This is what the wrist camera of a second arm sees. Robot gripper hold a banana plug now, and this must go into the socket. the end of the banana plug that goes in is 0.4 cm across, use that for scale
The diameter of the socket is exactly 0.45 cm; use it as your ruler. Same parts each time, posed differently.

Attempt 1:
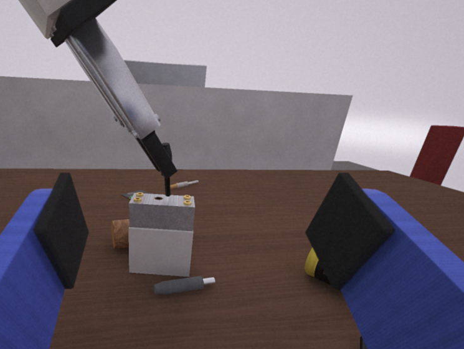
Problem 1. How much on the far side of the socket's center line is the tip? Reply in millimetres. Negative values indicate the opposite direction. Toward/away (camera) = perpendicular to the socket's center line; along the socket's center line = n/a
-4.4

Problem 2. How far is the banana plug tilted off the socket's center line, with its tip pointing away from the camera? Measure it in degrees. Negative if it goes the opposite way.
7.4

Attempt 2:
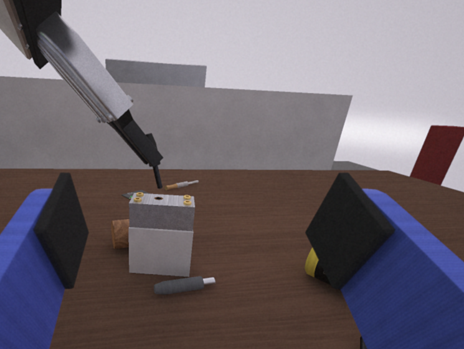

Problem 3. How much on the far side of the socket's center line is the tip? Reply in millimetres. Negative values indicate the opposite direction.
-5.3

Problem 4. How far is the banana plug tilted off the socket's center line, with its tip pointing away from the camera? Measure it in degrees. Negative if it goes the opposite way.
-2.0

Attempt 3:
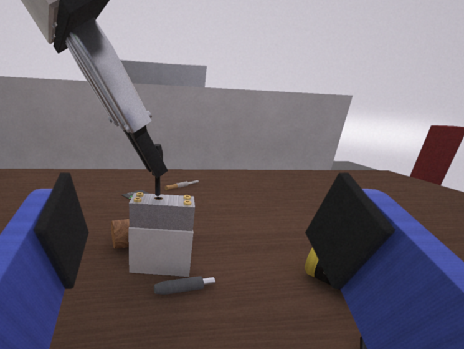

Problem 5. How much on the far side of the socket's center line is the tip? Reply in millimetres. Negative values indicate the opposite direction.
1.5

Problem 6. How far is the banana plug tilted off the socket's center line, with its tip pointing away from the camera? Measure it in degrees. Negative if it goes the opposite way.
6.8

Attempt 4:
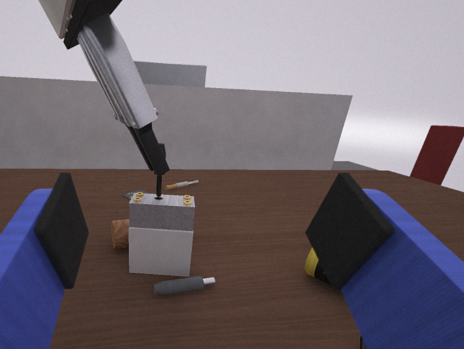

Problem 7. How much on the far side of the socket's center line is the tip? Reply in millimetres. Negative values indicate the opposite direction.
0.0

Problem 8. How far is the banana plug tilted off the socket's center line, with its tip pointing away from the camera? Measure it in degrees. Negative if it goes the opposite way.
0.0

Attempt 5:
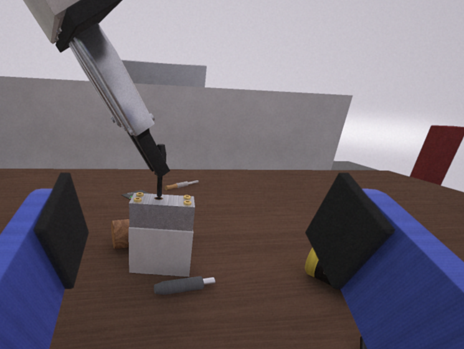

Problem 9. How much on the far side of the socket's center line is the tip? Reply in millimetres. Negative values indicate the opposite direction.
1.5

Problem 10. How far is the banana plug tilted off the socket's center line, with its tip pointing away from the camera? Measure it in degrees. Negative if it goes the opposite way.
0.0
